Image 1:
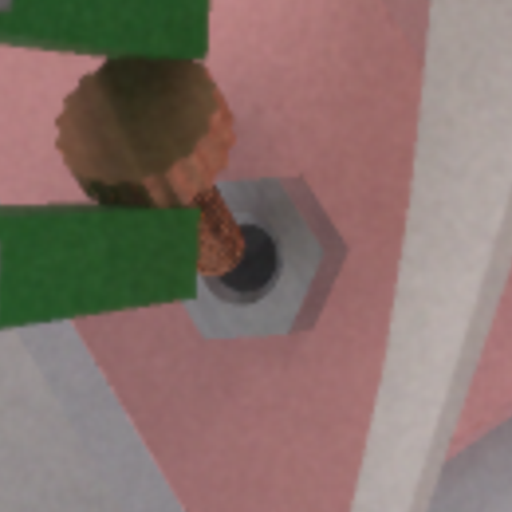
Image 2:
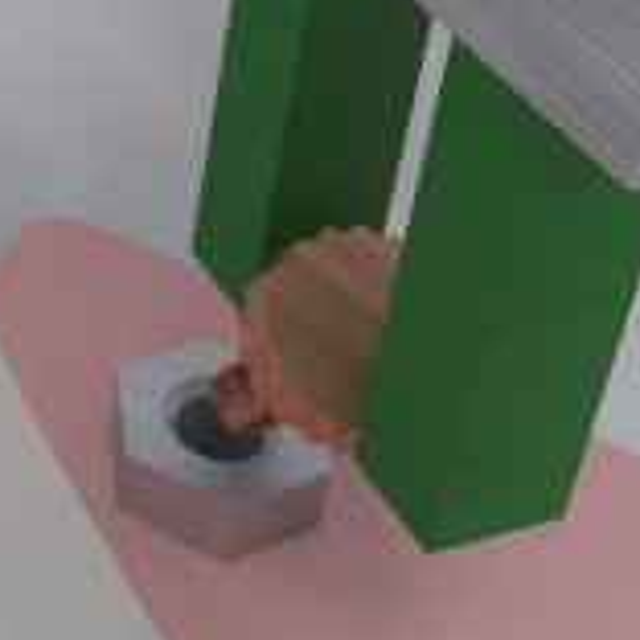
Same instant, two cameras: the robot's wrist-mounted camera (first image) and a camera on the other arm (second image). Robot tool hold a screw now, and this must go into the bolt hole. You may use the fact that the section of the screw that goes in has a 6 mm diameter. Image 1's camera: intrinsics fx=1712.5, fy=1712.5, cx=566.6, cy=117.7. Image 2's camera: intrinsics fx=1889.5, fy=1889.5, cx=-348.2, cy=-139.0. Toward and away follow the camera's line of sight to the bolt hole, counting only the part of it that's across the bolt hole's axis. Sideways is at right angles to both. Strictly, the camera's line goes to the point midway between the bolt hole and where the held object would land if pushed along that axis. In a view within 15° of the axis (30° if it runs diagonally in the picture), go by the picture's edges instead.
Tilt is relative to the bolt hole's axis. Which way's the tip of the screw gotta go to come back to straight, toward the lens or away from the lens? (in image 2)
Toward

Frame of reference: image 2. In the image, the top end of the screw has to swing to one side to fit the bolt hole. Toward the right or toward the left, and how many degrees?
Toward the left, 17°

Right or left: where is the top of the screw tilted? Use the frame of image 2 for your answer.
right

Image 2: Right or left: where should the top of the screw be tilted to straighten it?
left

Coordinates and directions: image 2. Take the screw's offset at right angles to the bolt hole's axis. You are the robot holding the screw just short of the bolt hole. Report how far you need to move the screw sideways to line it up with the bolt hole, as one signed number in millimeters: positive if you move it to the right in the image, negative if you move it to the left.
-1.5 mm
